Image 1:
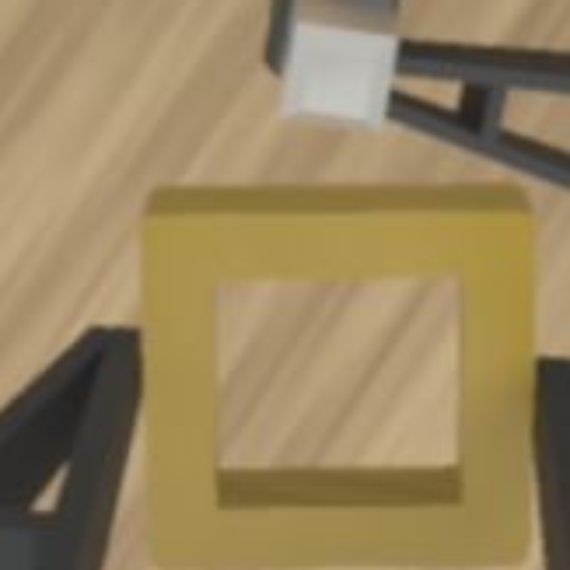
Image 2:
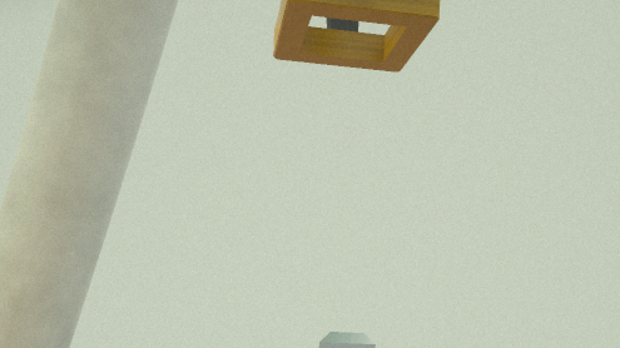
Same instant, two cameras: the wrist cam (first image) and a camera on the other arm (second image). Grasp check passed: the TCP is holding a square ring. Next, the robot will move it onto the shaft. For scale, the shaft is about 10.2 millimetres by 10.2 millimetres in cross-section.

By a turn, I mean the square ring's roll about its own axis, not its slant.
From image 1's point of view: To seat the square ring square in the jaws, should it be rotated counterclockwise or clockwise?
clockwise
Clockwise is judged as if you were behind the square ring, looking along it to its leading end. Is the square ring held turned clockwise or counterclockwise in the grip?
counterclockwise
